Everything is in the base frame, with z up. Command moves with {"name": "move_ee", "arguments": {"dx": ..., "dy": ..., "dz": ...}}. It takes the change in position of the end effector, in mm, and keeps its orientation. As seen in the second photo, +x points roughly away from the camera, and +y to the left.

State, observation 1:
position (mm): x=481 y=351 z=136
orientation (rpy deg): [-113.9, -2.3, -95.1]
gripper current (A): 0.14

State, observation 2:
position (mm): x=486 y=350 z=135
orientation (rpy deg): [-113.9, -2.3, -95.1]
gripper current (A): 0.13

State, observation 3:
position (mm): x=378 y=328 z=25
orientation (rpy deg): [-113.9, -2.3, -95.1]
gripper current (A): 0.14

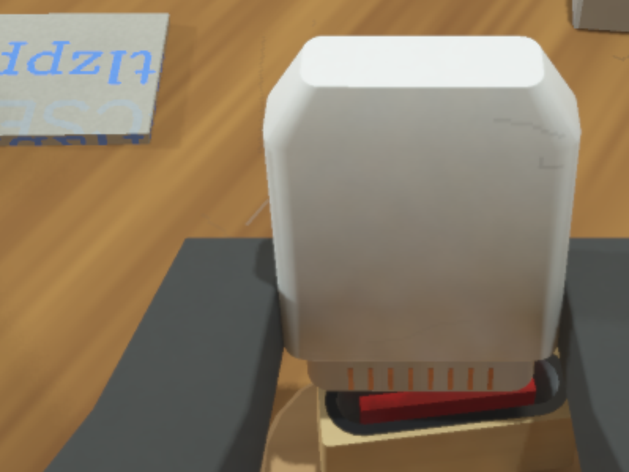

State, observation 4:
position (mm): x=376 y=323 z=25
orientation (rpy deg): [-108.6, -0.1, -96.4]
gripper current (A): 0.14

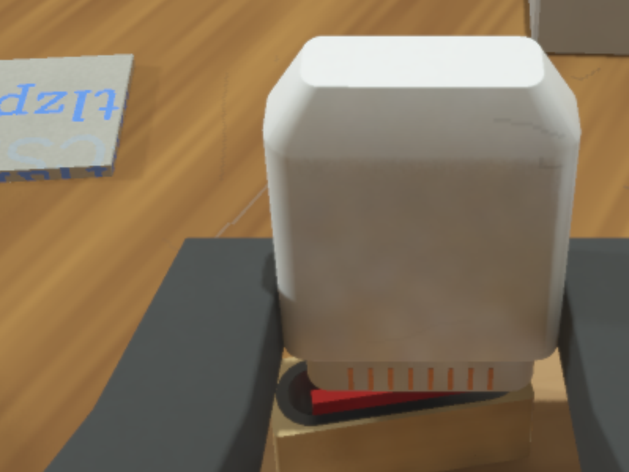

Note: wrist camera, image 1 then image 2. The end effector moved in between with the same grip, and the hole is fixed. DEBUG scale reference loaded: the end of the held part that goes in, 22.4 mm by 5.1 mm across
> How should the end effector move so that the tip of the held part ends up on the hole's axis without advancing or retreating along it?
{"name": "move_ee", "arguments": {"dx": 2, "dy": 2, "dz": 0}}
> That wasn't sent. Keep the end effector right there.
{"name": "move_ee", "arguments": {"dx": 0, "dy": 0, "dz": 0}}
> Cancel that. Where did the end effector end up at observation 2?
x=486 y=350 z=135
